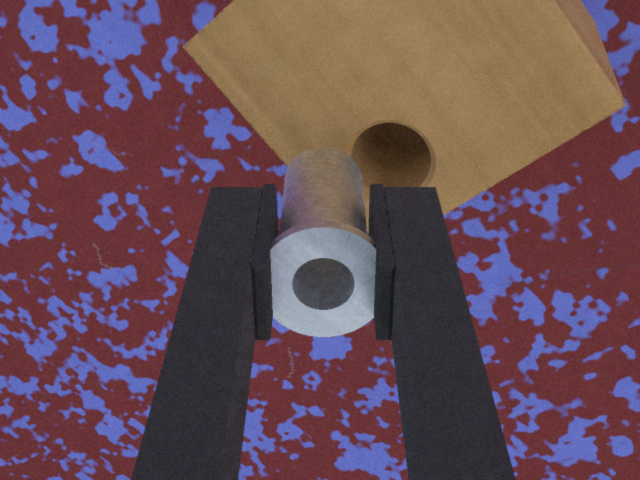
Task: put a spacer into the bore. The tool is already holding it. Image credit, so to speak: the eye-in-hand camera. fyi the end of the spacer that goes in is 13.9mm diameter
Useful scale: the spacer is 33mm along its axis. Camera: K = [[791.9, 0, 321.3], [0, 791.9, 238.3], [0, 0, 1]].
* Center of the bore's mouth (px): (390, 162)
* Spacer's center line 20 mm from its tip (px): (323, 239)
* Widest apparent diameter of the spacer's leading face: 78 px
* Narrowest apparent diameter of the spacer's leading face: 69 px
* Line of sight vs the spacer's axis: 26°
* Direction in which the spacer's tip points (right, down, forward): [0.00, -0.50, 0.86]
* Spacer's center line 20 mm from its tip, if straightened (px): (300, 239)
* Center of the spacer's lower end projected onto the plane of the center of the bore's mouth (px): (330, 164)
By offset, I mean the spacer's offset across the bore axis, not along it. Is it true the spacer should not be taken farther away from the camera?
Yes
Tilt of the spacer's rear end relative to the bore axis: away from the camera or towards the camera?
Towards
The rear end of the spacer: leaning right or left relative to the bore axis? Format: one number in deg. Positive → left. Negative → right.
-10
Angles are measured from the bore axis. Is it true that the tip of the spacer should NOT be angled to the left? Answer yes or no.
yes
